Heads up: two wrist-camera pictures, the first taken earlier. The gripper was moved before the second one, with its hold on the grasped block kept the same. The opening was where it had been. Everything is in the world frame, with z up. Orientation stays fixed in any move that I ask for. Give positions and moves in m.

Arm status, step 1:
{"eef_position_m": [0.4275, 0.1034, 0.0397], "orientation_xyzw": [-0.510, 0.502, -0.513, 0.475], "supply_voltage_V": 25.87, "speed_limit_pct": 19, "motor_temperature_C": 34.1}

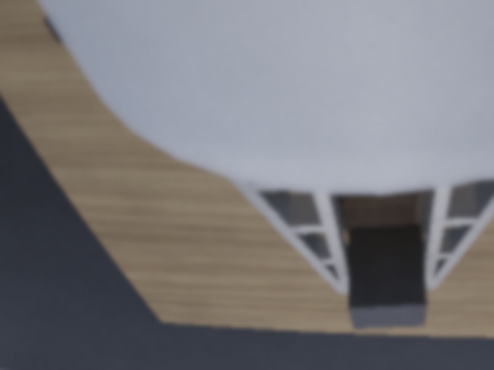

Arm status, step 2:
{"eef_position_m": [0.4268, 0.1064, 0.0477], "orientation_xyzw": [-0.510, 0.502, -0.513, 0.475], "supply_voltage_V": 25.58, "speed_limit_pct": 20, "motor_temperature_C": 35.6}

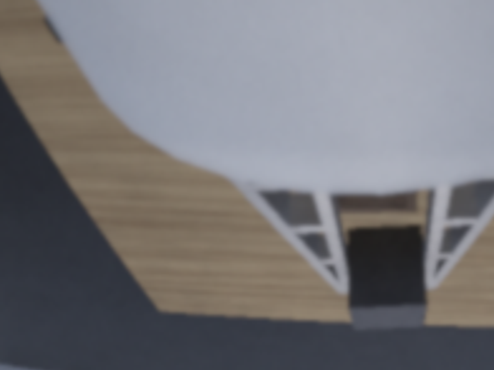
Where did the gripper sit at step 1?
[0.4275, 0.1034, 0.0397]

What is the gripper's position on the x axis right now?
0.4268
